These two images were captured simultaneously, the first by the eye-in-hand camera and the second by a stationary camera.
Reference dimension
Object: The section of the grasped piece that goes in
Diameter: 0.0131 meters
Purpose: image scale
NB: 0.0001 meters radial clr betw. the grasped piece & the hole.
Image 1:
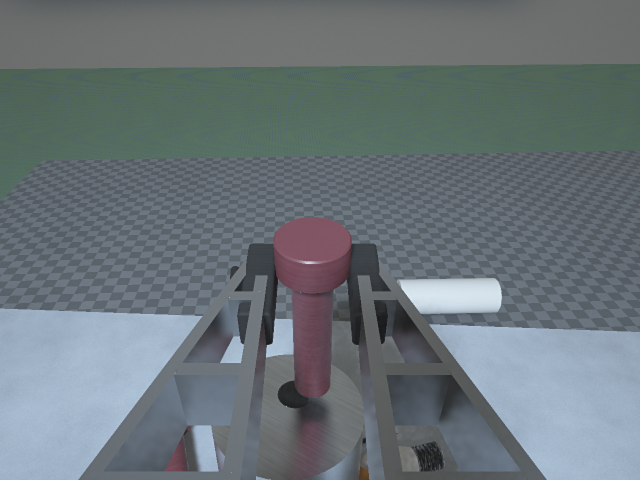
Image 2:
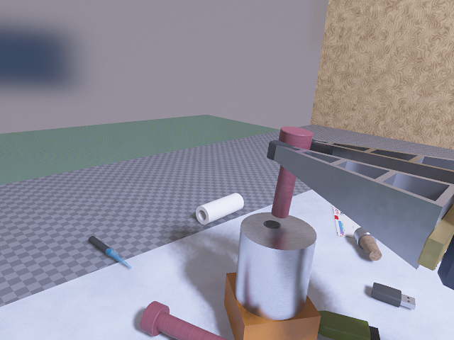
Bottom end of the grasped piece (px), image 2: [279, 213]
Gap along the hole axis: 7 mm
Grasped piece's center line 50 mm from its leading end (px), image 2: [292, 152]
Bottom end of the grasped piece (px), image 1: [312, 383]

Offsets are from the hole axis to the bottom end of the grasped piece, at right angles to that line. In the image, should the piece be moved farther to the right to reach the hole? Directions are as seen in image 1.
No

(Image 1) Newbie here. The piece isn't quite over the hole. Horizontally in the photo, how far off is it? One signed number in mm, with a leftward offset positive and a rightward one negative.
-6 mm
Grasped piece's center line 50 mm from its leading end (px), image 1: [312, 280]
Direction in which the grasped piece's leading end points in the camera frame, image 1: [0.00, 0.79, 0.61]
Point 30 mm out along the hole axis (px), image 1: [293, 334]
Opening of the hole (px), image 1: [295, 393]
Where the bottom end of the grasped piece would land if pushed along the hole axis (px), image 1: [312, 396]
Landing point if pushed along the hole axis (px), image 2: [278, 222]
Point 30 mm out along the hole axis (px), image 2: [276, 187]

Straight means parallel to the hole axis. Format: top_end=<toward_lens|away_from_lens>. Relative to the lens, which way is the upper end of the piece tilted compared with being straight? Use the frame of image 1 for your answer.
top_end=toward_lens

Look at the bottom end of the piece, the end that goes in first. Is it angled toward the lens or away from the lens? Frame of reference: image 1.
away

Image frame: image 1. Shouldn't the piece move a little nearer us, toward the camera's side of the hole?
No
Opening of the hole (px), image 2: [272, 224]

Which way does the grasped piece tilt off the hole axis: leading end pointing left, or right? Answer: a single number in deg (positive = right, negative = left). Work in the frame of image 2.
-3.8

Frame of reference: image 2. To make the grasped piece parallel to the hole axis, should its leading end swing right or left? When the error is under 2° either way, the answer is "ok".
Right
